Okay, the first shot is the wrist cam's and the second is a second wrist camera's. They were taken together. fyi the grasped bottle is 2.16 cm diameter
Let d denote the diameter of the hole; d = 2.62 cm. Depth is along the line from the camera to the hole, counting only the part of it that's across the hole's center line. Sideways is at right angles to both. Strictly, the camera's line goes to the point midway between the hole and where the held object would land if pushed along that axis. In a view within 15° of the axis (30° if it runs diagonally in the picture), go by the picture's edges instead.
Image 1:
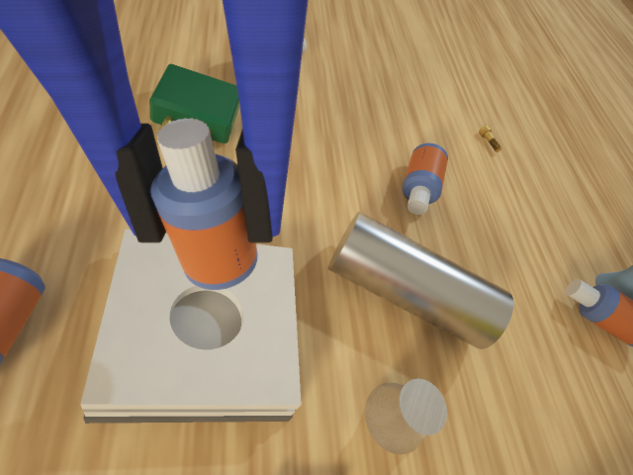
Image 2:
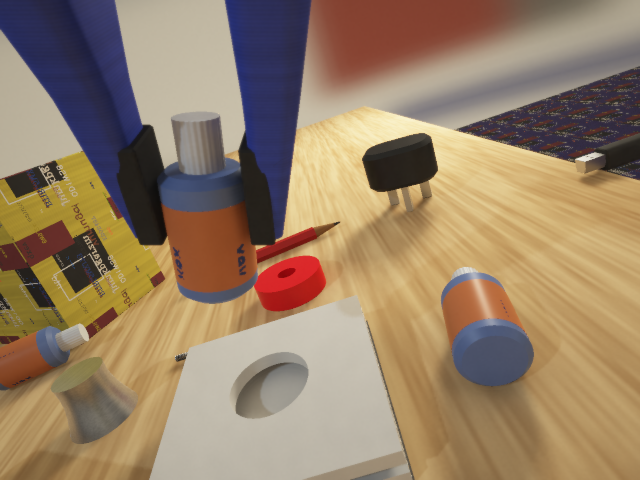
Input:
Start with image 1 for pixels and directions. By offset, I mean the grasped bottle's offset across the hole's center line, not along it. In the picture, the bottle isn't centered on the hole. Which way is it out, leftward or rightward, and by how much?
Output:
Rightward, 0.6 mm

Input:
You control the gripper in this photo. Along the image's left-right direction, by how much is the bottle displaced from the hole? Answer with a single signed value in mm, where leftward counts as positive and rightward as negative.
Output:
-0.6 mm

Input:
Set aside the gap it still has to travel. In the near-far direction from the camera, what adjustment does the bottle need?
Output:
Move it farther from the camera.

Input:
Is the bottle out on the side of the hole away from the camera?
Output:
No

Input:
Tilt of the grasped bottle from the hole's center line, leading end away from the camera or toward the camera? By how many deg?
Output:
0.6° toward

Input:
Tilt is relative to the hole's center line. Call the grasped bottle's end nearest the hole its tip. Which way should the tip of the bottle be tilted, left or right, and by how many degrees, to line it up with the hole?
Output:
Left, 17.7 degrees

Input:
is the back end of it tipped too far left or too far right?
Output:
left

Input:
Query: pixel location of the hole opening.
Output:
(207, 315)

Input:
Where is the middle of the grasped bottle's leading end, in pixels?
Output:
(221, 262)

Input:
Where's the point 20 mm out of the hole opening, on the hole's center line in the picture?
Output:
(213, 287)

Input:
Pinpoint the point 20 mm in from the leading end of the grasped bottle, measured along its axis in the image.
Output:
(208, 216)

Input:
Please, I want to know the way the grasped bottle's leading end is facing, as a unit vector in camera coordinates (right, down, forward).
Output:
[0.00, 0.65, 0.76]

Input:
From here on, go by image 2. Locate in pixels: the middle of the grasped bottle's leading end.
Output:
(219, 284)

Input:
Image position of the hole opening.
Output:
(268, 382)

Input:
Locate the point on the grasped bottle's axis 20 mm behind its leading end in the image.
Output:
(210, 219)

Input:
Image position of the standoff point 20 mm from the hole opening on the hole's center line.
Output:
(244, 334)

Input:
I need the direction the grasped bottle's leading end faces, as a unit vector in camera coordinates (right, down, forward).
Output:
[0.00, 0.88, 0.47]

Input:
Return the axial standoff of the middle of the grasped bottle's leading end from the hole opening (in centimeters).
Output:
3.75

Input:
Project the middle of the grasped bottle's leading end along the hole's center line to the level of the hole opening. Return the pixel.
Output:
(267, 379)

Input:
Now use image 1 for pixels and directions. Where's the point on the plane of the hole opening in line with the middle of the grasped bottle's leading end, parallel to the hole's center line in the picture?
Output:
(208, 319)

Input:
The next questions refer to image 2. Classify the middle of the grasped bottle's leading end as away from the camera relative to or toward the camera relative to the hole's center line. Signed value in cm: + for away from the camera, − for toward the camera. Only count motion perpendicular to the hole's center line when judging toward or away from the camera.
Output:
0.17

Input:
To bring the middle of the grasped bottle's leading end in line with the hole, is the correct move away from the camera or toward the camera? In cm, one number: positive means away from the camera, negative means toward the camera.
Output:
-0.17
